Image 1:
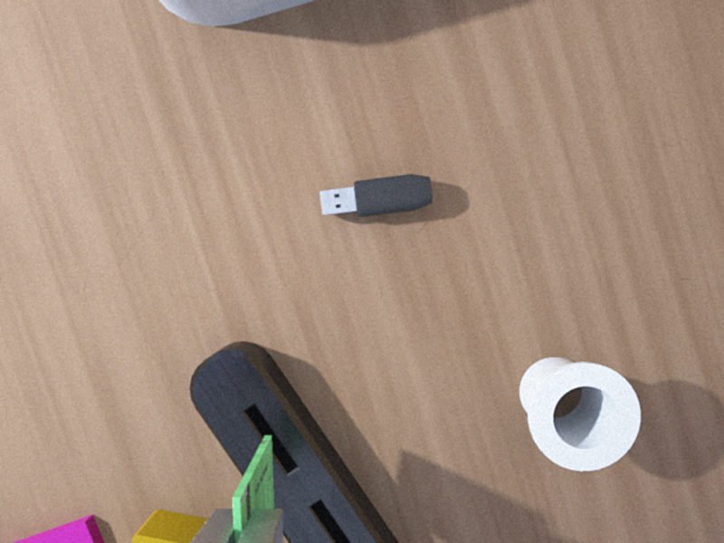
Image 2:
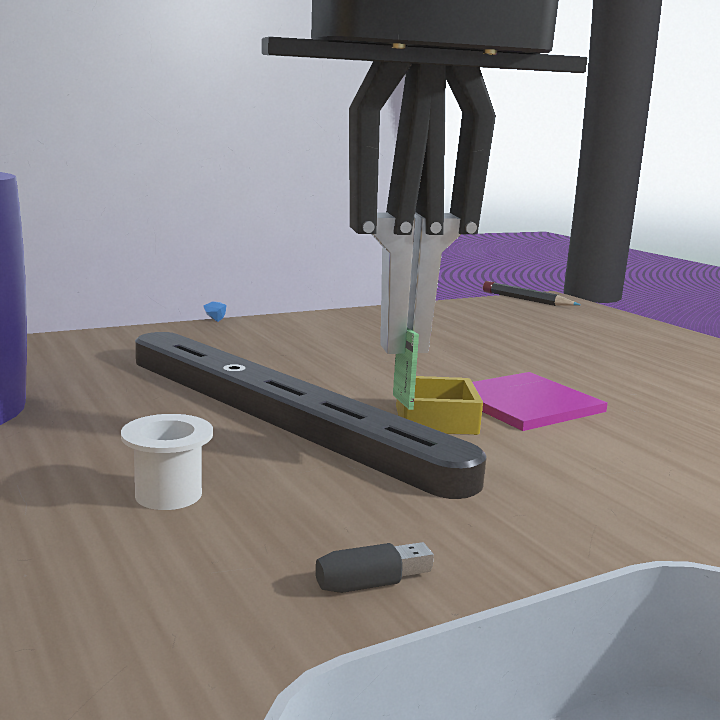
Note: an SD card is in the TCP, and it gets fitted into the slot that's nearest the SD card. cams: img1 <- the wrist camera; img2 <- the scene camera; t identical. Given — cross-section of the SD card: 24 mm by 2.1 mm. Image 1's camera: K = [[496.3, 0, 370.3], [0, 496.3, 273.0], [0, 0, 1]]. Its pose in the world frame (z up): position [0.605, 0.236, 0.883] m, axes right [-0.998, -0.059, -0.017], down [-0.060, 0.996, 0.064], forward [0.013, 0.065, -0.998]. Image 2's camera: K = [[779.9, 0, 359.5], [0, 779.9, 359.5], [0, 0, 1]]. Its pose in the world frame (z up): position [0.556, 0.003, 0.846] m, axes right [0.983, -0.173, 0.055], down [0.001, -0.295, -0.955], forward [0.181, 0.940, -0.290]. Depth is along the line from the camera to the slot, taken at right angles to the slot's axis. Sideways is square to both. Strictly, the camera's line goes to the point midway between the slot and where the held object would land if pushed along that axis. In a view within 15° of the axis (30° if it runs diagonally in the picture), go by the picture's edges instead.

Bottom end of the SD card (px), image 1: (269, 471)
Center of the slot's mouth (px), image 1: (270, 440)
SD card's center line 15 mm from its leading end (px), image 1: (256, 500)
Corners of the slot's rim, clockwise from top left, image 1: (244, 412), (254, 405), (297, 468), (287, 474)
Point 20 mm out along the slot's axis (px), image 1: (256, 466)
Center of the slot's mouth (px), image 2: (408, 435)
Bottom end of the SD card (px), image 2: (402, 402)
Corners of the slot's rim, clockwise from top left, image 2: (383, 427), (389, 425), (436, 443), (429, 446)
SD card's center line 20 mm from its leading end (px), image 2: (405, 356)
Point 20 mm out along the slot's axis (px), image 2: (412, 391)
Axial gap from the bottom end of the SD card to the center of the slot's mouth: 14 mm
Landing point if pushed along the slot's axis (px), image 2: (400, 431)
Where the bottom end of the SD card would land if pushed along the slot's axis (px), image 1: (278, 452)

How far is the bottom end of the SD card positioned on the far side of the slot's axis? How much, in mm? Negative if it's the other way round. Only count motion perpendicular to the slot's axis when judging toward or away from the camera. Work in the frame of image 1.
+3

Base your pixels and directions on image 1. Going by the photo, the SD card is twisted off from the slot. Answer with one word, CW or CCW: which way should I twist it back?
CCW

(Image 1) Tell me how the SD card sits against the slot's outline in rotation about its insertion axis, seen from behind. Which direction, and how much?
Clockwise, 34 degrees

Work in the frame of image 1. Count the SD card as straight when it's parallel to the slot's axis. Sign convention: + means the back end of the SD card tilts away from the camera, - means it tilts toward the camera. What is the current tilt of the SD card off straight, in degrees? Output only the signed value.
+6
